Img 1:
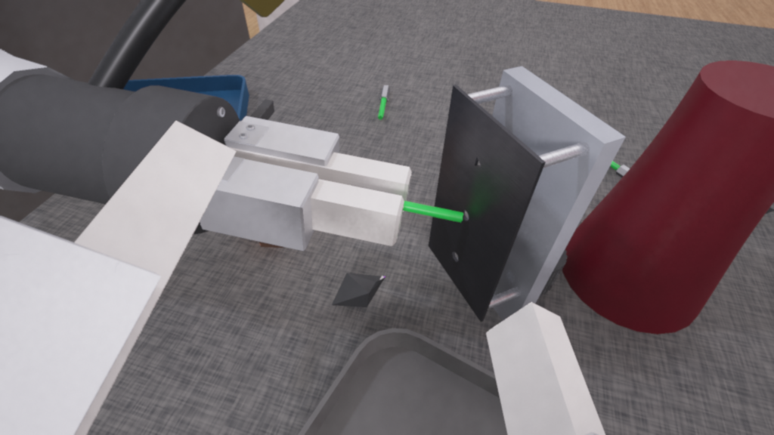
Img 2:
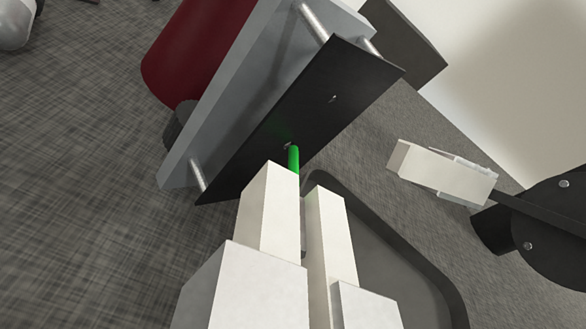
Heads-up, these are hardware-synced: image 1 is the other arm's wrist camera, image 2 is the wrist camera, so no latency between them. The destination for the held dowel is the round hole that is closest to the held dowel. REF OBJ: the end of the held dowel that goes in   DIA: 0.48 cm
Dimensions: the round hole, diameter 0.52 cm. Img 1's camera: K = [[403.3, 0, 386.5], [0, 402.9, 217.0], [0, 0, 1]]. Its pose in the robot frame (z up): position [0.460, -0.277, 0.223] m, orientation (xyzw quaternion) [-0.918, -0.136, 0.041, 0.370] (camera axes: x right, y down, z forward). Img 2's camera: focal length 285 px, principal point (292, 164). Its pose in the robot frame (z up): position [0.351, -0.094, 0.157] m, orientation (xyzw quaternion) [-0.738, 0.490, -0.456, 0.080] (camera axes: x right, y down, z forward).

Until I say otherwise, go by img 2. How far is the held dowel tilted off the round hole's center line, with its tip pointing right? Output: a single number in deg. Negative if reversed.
18
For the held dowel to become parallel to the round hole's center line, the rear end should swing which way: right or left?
Right
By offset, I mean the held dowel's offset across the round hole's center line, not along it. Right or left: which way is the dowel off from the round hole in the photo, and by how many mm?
Right, 1 mm
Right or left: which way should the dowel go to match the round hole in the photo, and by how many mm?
Left, 1 mm
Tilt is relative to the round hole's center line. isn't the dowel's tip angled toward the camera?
no
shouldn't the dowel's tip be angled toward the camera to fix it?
yes
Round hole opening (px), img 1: (465, 215)
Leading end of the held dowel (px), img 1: (462, 217)
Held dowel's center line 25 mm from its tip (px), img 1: (411, 207)
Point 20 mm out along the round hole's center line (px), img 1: (429, 227)
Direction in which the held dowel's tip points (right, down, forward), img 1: [0.98, 0.20, -0.08]
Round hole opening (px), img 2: (288, 145)
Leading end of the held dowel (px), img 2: (293, 148)
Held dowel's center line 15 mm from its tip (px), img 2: (293, 169)
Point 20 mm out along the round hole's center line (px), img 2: (307, 179)
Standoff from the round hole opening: 3 mm
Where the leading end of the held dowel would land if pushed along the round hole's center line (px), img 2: (291, 144)
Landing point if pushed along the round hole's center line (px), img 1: (466, 216)
